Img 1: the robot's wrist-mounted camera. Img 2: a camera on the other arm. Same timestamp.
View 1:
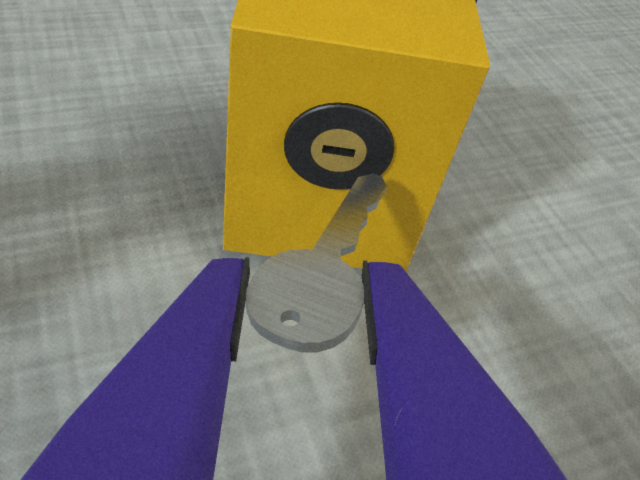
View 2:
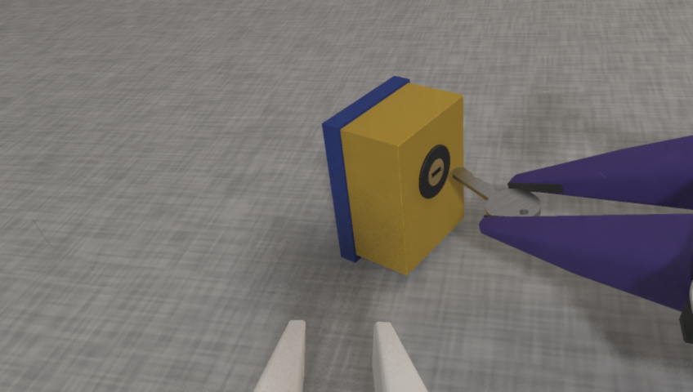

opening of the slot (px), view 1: [338, 151]
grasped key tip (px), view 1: [377, 178]
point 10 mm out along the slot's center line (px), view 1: [337, 177]
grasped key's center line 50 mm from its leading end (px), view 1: [289, 323]
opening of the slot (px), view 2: [436, 172]
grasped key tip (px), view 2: [455, 170]
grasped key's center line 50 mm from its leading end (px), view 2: [524, 215]
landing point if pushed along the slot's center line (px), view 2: [447, 167]
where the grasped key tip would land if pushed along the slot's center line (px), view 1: [376, 166]
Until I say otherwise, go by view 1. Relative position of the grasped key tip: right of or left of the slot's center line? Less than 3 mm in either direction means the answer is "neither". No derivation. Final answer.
right
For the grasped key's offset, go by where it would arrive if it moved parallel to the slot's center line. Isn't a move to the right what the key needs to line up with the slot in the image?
No
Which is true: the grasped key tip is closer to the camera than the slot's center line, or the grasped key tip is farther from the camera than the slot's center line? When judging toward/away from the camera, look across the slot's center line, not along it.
farther
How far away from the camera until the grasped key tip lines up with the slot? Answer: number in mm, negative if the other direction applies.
-5.0
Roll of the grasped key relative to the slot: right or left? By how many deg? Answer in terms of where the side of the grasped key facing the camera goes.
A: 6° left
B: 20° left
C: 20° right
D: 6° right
A
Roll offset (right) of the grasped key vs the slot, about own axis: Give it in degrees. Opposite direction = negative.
-6
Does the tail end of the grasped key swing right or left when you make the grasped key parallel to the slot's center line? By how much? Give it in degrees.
right, 21°
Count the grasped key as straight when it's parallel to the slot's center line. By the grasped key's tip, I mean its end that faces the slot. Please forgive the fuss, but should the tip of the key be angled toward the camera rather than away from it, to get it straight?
Yes
